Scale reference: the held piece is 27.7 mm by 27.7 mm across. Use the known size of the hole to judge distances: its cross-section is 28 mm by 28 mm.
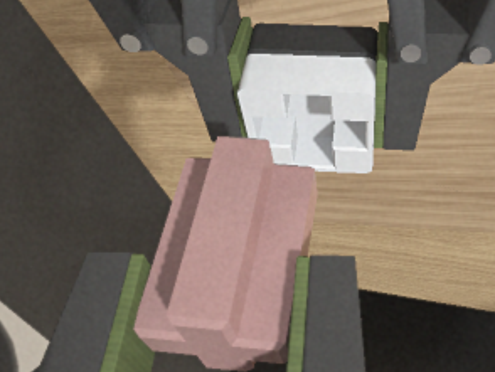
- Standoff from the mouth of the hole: 18.5 mm
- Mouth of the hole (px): [309, 134]

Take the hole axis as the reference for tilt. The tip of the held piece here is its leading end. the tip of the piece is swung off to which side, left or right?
right

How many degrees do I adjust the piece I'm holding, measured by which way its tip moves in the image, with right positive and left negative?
-2°
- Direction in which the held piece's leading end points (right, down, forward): [0.10, -0.83, 0.55]

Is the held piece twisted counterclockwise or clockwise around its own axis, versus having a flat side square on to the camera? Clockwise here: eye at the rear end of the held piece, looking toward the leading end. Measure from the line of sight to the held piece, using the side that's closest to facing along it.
Counterclockwise

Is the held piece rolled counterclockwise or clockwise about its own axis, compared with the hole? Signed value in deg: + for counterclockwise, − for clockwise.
0
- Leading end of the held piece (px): [254, 172]
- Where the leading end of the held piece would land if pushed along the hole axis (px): [266, 108]

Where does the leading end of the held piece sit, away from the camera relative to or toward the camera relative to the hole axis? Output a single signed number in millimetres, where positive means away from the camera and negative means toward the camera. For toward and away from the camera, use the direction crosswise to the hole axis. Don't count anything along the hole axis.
-7.0

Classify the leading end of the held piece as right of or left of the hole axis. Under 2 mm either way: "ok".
Left

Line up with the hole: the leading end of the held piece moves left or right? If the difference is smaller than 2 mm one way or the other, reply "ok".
Right

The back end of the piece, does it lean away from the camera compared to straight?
Yes
